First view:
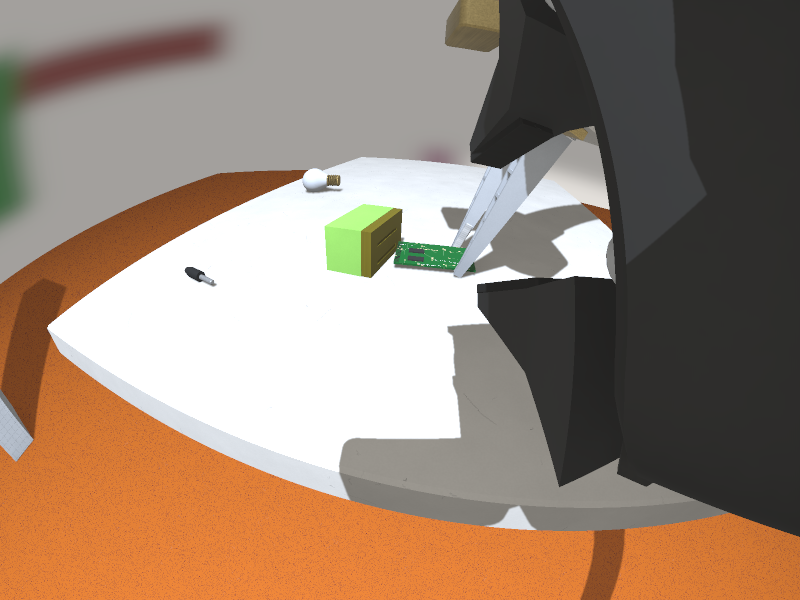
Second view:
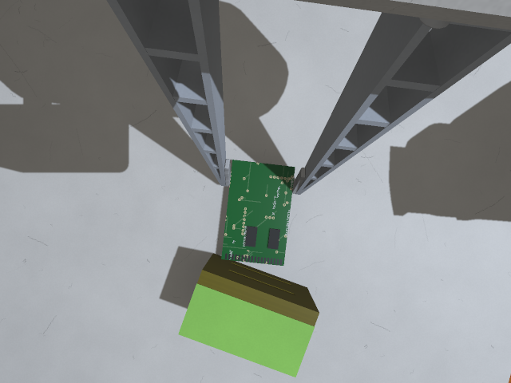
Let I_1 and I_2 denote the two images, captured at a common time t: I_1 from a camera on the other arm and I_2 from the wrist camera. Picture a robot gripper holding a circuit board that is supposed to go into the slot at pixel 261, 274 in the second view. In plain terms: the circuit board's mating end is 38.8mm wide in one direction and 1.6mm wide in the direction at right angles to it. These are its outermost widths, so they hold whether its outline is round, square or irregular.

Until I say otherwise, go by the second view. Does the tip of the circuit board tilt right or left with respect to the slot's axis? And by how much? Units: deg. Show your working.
Tip at [252, 262]
50 mm back along its center line: [261, 182]
If it were straight, that would be at [280, 186]
The difference has a component of 19.1 px left
At about 1.62 px/mm, that's 19.1 / 1.62 = 11.8 mm
Its rear end leans asin(11.8 / 50) = 14° that way, so its tip points right
=> Right, 14 deg
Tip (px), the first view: [396, 251]
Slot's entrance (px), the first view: [387, 253]
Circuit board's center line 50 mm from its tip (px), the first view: [458, 258]
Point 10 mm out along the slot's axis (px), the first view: [399, 255]
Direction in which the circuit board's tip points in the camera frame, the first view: [-0.99, -0.10, 0.04]
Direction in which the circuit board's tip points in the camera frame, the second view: [-0.11, 0.99, 0.01]
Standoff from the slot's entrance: 4.7 mm
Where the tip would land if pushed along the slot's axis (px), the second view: [250, 269]
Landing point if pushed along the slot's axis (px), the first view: [390, 250]

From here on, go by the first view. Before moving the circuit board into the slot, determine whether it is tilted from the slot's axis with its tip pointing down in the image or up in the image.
Down

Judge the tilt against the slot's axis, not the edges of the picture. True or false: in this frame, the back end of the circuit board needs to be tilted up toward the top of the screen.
False
